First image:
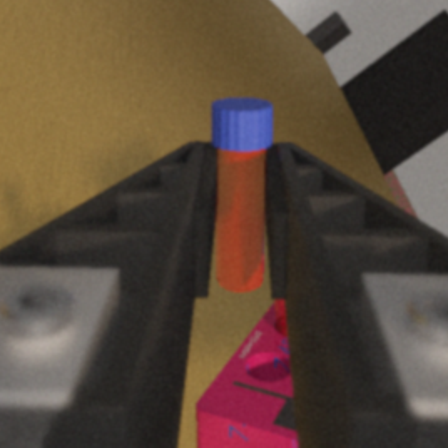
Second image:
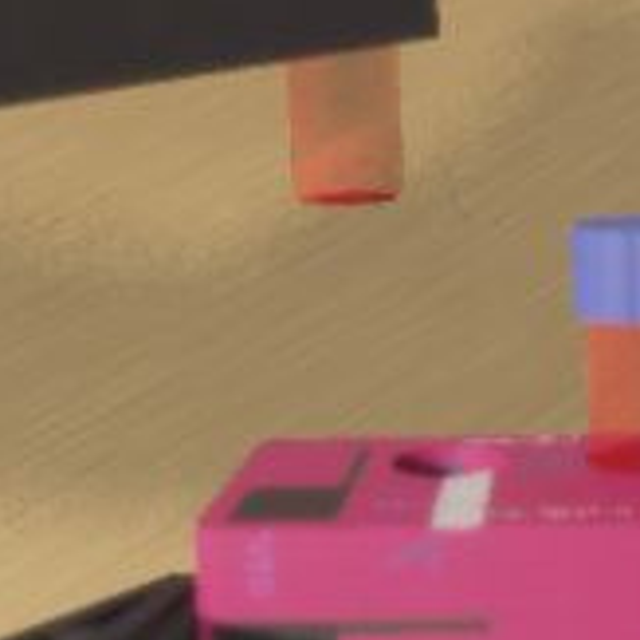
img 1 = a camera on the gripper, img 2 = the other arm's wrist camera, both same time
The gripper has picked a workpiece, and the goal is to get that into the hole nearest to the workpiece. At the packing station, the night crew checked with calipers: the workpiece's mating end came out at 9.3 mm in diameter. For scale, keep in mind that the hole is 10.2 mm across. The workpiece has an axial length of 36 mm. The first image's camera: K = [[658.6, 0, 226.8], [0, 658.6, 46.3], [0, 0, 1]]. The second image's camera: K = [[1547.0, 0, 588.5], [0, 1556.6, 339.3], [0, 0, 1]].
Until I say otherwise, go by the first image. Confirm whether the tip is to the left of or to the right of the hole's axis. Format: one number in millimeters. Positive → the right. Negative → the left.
-5.6
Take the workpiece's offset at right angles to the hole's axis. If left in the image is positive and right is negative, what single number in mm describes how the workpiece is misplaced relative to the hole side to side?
+5.6 mm
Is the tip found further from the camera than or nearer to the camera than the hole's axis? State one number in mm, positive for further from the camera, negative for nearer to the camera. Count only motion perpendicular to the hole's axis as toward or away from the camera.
-6.3
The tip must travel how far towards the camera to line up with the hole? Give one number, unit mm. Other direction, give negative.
-6.3
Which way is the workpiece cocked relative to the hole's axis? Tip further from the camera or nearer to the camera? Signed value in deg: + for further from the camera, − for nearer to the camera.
0
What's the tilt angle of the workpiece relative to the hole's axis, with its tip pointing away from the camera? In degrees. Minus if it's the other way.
0
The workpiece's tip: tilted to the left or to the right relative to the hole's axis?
left
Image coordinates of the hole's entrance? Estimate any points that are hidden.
(268, 366)
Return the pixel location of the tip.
(239, 281)
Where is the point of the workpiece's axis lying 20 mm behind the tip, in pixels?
(241, 184)
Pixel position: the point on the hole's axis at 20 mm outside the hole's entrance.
(267, 277)
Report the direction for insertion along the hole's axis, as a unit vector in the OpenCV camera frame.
[0.02, 0.99, 0.14]
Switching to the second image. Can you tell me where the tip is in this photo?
(348, 198)
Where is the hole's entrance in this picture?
(449, 461)
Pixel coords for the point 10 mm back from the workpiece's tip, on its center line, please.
(343, 78)
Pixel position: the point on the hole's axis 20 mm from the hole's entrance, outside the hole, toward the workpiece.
(441, 229)
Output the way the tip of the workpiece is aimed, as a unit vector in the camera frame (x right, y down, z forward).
[0.01, 0.98, 0.22]
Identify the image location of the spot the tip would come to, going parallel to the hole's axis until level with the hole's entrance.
(360, 454)
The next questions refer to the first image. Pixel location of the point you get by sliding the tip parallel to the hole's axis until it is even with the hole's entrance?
(241, 386)
